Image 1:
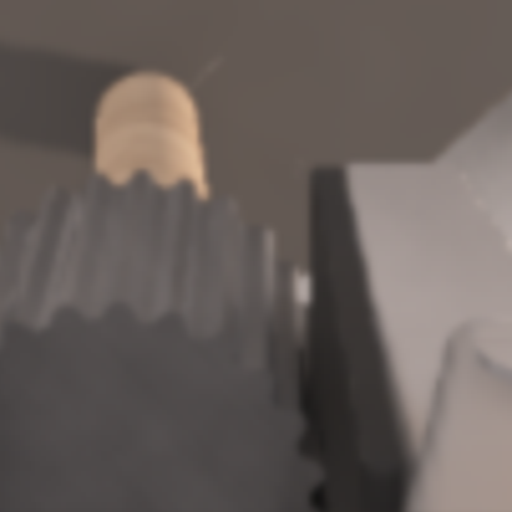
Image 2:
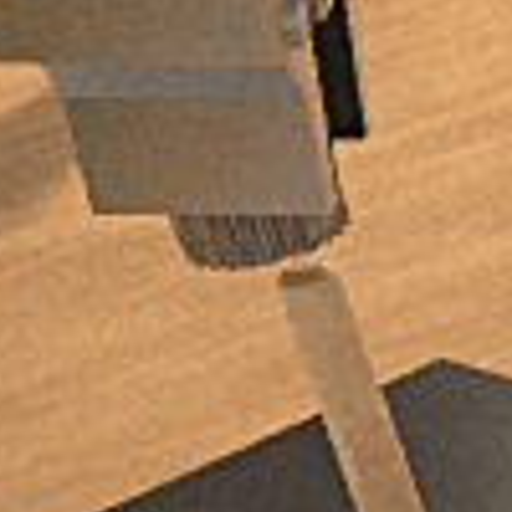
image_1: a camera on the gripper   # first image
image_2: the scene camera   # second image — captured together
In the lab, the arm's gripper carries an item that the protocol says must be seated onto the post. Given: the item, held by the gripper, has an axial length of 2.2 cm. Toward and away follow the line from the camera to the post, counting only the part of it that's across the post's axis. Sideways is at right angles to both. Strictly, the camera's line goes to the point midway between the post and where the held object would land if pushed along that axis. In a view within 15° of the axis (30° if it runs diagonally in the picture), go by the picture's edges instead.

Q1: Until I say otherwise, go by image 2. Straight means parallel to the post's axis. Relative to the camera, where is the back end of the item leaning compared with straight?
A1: Toward the camera
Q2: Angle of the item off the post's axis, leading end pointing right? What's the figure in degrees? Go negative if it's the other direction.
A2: +0.9
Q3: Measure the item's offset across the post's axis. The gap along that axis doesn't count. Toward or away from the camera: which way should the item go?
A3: Away from the camera
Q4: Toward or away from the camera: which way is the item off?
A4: Toward the camera
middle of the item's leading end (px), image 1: [135, 345]
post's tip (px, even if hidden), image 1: [158, 359]
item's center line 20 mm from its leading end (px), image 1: [113, 494]
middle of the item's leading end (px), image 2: [268, 236]
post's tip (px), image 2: [302, 264]
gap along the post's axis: 4.1 mm
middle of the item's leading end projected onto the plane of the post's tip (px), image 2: [281, 271]
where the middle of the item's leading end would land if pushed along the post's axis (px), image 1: [134, 320]
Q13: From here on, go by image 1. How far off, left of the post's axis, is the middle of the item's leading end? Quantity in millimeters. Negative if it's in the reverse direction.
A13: +1.2
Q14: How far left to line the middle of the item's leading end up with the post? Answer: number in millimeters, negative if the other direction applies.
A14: -1.2
